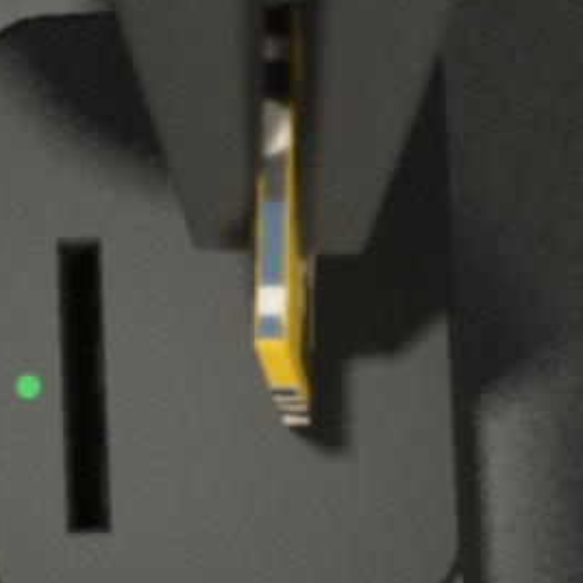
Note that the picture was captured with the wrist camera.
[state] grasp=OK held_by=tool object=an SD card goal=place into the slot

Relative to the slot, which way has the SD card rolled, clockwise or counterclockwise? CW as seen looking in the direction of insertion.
clockwise
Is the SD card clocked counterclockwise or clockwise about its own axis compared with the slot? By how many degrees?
clockwise, 3.8°
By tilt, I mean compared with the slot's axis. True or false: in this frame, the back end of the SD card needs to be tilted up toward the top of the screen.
False
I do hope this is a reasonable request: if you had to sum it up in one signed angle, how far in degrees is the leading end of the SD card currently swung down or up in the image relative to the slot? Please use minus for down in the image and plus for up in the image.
-3.3°
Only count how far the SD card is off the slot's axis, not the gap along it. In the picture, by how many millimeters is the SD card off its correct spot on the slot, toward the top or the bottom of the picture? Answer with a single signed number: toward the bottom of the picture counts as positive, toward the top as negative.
-8 mm
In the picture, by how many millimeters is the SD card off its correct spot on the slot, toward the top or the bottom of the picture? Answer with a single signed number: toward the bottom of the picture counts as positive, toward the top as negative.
-8 mm
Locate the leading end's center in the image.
(301, 287)
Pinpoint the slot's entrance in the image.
(83, 384)
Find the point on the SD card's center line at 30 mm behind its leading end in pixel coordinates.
(277, 177)
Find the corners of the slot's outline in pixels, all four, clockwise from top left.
(62, 243), (95, 242), (105, 527), (72, 528)
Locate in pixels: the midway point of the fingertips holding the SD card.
(279, 219)
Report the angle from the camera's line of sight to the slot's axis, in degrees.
11.0°
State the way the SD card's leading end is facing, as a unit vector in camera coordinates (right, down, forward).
[0.06, 0.13, 0.99]
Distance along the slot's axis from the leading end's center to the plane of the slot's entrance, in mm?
Hard to tell when looking along the axis: about 0 to 7 mm. A look from the side would help.
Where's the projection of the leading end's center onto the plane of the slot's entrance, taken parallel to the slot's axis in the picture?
(301, 289)
